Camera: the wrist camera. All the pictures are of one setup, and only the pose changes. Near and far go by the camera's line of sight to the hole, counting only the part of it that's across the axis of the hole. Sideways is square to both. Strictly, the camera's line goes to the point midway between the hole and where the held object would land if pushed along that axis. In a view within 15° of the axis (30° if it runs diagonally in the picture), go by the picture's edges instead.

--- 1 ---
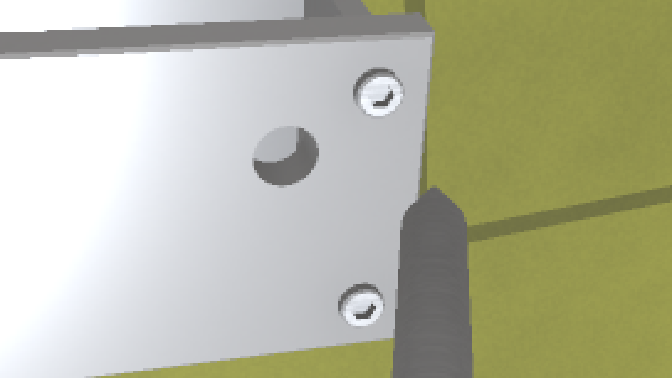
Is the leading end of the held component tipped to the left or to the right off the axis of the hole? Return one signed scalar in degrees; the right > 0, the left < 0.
13

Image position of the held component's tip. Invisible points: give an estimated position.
[434, 190]

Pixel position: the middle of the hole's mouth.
[285, 156]

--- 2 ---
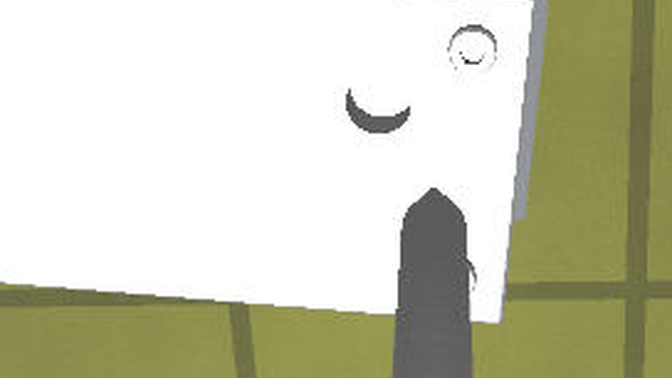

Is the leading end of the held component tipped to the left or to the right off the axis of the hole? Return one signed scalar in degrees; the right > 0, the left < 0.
-2

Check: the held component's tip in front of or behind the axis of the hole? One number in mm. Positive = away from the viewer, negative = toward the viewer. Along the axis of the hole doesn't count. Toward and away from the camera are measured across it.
3.6

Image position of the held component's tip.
[434, 190]

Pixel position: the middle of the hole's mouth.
[378, 103]

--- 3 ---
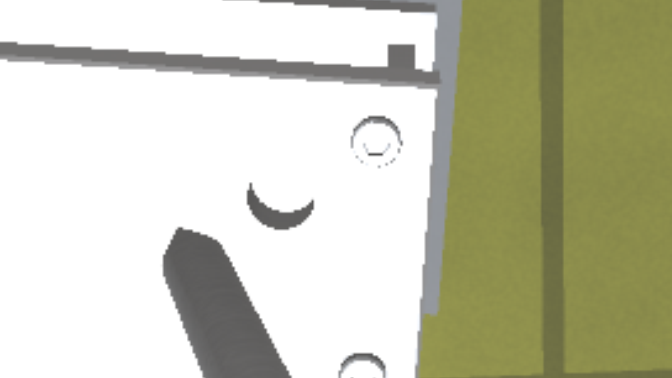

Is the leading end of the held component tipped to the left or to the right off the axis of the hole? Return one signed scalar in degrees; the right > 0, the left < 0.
-16

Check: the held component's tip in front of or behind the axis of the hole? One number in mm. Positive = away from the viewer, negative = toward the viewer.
3.9

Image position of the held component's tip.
[179, 231]

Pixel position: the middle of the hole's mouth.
[280, 198]

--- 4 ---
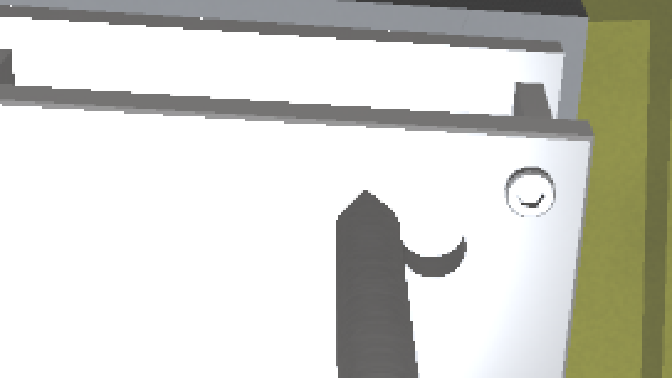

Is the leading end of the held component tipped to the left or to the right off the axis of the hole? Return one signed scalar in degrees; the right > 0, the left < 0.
-3

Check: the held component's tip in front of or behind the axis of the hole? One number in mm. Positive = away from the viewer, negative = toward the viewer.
-6.4

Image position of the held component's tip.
[365, 193]

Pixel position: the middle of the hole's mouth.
[433, 247]

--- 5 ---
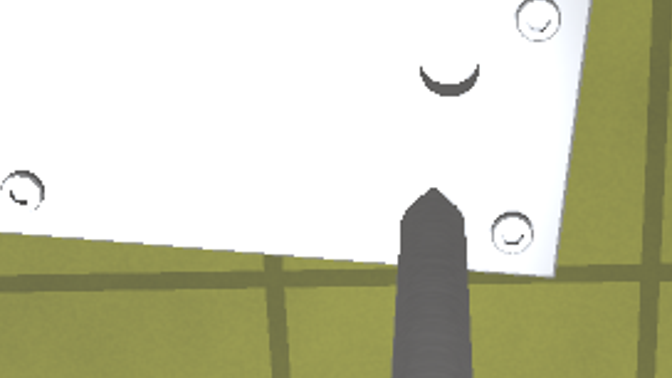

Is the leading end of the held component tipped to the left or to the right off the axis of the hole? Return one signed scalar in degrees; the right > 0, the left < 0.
0

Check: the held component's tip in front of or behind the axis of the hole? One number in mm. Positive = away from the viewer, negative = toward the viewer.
4.2

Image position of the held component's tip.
[433, 190]

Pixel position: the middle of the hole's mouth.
[449, 68]

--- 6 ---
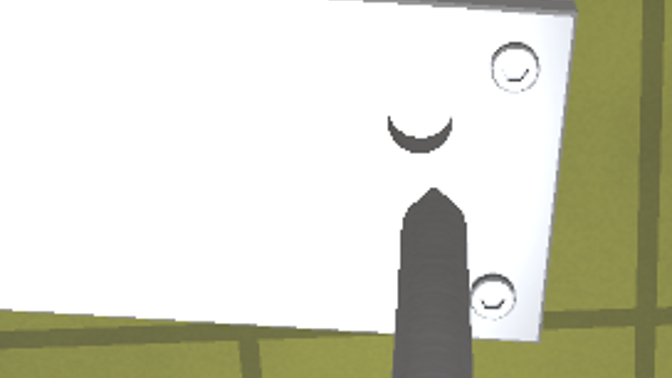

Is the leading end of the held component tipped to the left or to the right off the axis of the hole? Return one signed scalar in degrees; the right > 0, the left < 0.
0

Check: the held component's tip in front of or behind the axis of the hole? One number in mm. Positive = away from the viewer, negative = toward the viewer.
3.0

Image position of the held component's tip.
[434, 190]

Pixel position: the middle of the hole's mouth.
[419, 122]

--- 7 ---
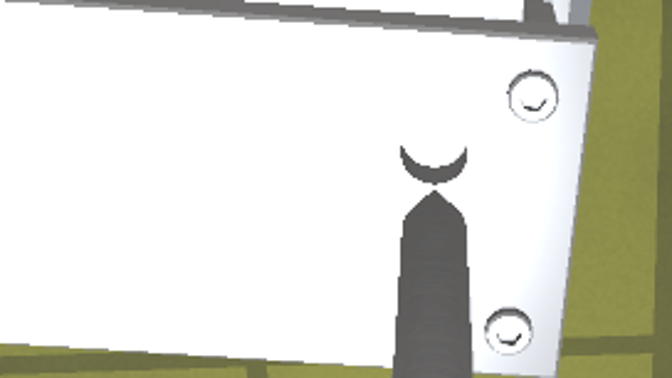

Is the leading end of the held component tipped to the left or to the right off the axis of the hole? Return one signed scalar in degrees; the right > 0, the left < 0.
0

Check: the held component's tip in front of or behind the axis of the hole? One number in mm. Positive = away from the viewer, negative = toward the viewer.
2.3

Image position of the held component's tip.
[434, 193]

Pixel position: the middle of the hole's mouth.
[434, 152]
